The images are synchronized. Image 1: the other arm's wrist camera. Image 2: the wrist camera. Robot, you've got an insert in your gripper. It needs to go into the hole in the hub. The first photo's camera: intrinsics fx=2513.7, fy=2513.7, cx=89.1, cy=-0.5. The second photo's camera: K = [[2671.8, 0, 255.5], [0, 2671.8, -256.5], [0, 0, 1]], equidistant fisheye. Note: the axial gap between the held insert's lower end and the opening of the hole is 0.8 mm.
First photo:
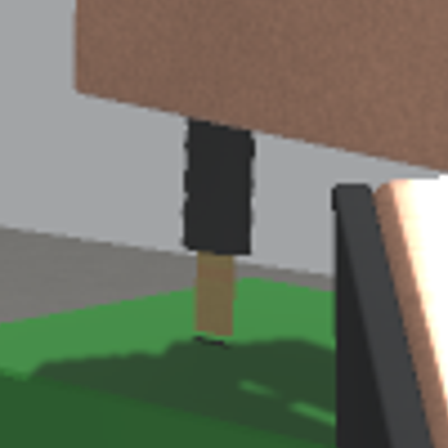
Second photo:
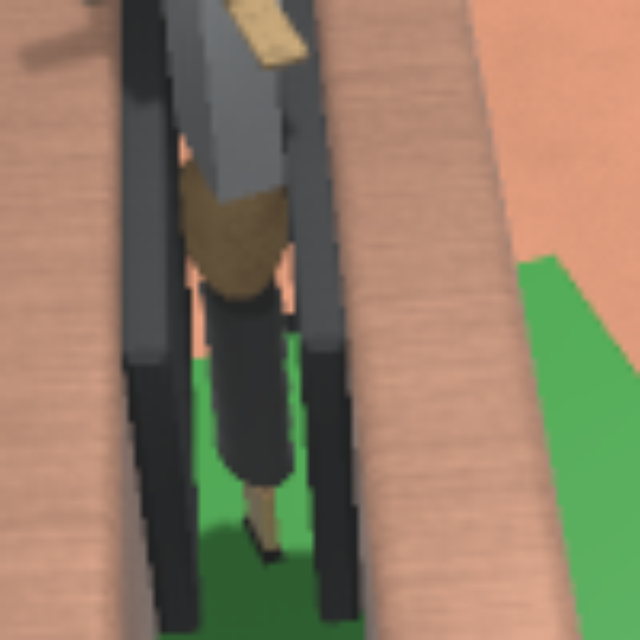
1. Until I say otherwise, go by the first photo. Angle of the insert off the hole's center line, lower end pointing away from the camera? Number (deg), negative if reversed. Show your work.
If it were straight, the insert would be seen about 78° from end-on
It's seen about 78° from end-on
Its top leans 78 - 78 = 0°
So: 0
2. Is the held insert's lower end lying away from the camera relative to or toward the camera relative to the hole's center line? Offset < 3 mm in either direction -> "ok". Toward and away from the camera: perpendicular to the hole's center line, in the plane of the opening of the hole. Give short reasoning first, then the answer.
The first photo: lower end at (213, 333), hole at (212, 341)
The second photo: lower end at (262, 531), hole at (263, 538)
Let g be the gap along the axis, d the offset away from the first photo's camera, and s the offset to the right in the first photo
s ≈ 0.0 mm
In the first photo it looks 0.8 mm out along the axis: 0.98 g + 0.21 d = 0.8
In the second photo it looks 0.0 mm across the axis (right is positive): 0.58 d + 0.82 s = 0.0
Solving: g = 0.8 mm, d = 0.0 mm
So: ok
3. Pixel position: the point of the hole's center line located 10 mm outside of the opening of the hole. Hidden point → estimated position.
(216, 231)
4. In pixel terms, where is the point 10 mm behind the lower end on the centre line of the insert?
(217, 222)
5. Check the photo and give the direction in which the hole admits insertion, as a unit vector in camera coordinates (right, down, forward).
[-0.03, 1.00, 0.08]
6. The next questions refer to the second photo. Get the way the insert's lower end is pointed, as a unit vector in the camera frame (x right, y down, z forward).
[0.06, 0.86, 0.50]
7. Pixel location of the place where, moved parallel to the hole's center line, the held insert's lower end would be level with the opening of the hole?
(263, 539)
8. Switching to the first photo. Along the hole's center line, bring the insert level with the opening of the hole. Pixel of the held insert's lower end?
(213, 341)
